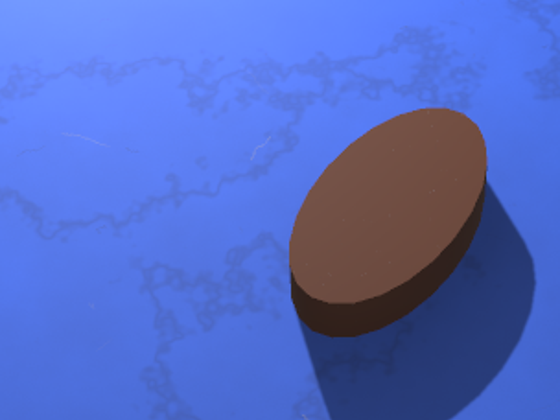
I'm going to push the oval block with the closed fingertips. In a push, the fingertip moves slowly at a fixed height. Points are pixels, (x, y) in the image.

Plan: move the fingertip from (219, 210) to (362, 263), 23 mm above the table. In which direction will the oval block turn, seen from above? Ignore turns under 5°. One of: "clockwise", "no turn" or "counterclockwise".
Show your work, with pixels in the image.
In the image, it goes mostly right.
The center of mass is at (389, 219). Projected to the push's height, it's at (389, 208).
The push's line passes below the center of mass.
Pushing right, below the center of mass, turns it counterclockwise.
Answer: counterclockwise
